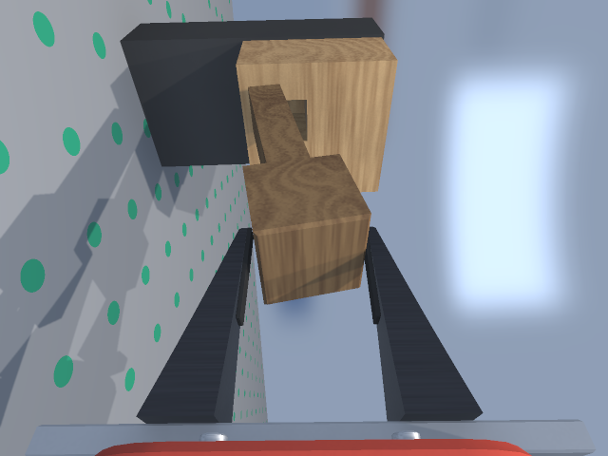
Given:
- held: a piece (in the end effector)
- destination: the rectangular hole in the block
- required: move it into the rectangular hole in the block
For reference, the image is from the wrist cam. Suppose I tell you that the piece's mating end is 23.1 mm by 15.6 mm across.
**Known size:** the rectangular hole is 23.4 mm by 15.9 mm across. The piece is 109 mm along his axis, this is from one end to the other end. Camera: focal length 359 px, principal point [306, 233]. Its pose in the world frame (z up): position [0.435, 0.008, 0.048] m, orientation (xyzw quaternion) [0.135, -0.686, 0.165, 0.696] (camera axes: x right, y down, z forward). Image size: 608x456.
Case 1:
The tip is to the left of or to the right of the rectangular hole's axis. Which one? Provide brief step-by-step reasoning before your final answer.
Tip at [265, 107], rectangular hole at [292, 121]
Gap along the axis ≈ 3.0 mm
Pushed straight in, it lands at [265, 105]
Its miss has a component of 26.7 px left
Scale that way ≈ 1.92 px/mm
Offset = 26.7 / 1.92 = 13.9 mm
Answer: left

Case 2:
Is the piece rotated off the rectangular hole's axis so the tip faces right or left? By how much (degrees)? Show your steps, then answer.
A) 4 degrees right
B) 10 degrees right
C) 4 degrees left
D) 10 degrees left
Tip at [265, 107]
50 mm back along its center line: [281, 159]
If it were straight, that would be at [260, 159]
The difference has a component of 20.8 px right
At about 2.46 px/mm, that's 20.8 / 2.46 = 8.5 mm
Its back end leans asin(8.5 / 50) = 10° that way, so its tip points left
Answer: D

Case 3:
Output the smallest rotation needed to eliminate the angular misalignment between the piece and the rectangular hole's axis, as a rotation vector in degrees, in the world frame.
[-9, 4, -1]

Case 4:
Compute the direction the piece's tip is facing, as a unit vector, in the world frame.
[-0.37, -0.92, -0.17]

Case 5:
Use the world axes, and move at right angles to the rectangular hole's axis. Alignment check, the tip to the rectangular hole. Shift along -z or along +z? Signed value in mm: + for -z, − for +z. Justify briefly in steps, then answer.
Move right ≈ 13.9 mm, along [-0.08, 0.03, 1.00]
Move to the far side ≈ 8.1 mm, along [-0.92, 0.38, -0.09]
z: 13.9 × 1.0 + 8.1 × -0.09 = 13.2 mm
Answer: -13.2

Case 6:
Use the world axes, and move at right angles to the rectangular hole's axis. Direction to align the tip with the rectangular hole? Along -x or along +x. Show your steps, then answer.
Move right ≈ 13.9 mm, along [-0.08, 0.03, 1.00]
Move to the far side ≈ 8.1 mm, along [-0.92, 0.38, -0.09]
x: 13.9 × -0.08 + 8.1 × -0.92 = -8.6 mm
Answer: -x

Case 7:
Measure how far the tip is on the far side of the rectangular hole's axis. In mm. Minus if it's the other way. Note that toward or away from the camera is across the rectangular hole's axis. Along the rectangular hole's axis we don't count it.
-8.1

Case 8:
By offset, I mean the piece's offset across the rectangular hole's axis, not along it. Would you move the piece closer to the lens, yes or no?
No

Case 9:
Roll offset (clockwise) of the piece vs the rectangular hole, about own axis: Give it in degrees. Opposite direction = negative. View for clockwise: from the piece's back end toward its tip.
0

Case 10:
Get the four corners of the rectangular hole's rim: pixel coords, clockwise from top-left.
[275, 100], [306, 99], [307, 141], [278, 142]

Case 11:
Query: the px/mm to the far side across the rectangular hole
1.8

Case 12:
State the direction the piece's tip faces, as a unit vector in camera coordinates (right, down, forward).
[-0.21, -0.67, 0.71]

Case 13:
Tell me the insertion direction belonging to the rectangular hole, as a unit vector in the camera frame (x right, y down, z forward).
[-0.04, -0.68, 0.73]

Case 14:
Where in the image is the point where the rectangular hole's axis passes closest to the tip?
[292, 124]
